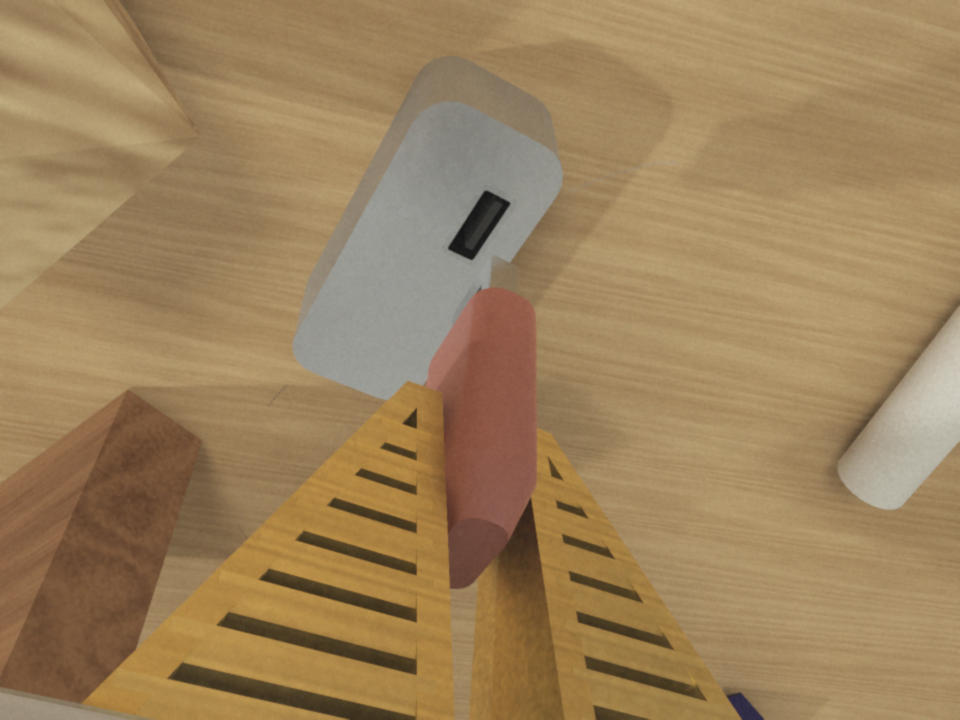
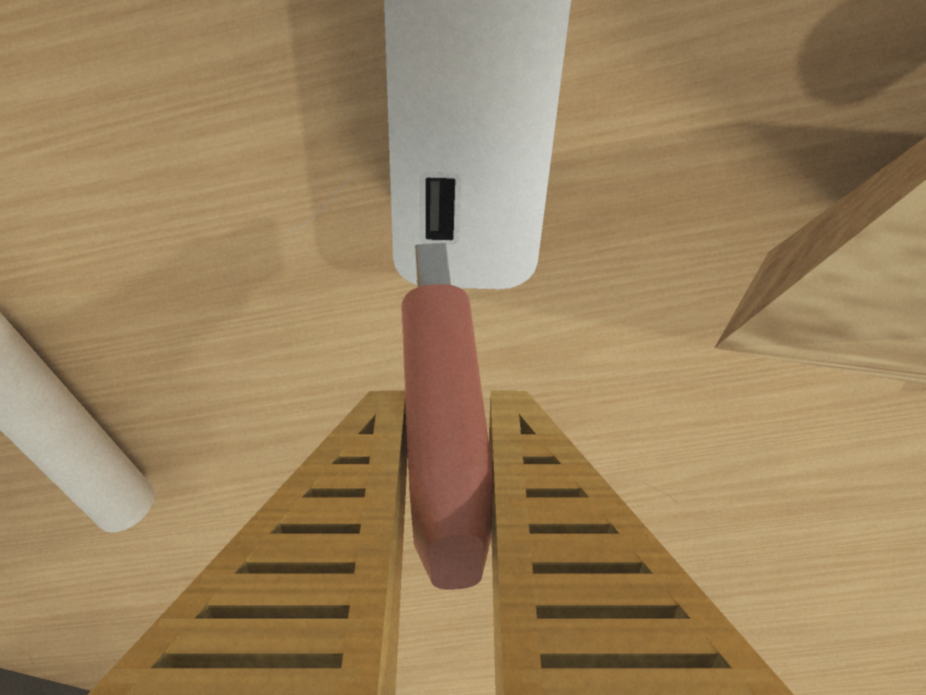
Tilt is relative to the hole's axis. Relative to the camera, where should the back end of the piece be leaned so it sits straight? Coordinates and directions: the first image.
Away from the camera

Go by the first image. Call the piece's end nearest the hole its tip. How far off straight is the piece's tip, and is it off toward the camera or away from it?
2.6°, away from the camera

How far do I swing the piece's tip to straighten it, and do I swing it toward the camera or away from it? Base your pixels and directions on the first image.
2.6°, toward the camera

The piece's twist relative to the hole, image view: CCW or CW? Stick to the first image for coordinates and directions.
CCW

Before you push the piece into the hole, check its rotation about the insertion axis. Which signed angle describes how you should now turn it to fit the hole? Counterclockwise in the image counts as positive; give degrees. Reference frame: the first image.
-1.9°

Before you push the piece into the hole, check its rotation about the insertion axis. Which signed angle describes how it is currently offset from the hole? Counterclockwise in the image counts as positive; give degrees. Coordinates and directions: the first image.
+1.9°

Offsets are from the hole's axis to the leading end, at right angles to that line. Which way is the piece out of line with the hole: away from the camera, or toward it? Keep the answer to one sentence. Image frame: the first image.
It is out of line away from the camera.

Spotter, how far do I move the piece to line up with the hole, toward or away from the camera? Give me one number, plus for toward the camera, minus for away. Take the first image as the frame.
+1 mm

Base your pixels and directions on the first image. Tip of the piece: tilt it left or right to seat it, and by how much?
Left by 4.0°
